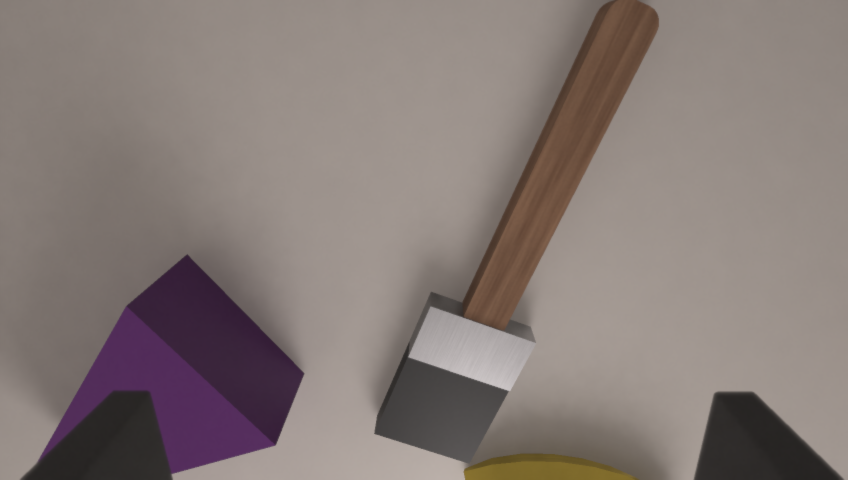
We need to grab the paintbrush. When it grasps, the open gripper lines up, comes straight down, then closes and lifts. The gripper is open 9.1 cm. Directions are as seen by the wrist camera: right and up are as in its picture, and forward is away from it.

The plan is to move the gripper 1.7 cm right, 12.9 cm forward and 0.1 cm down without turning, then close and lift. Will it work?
Yes

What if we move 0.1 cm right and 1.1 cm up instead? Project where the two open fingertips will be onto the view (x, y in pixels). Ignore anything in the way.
(167, 376) and (706, 376)

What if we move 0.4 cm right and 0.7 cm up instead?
(185, 398) and (725, 399)

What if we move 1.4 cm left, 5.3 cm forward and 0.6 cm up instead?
(211, 343) and (542, 343)

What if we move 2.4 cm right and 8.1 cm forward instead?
(360, 343) and (637, 342)

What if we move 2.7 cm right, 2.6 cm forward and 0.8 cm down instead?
(342, 428) and (759, 429)
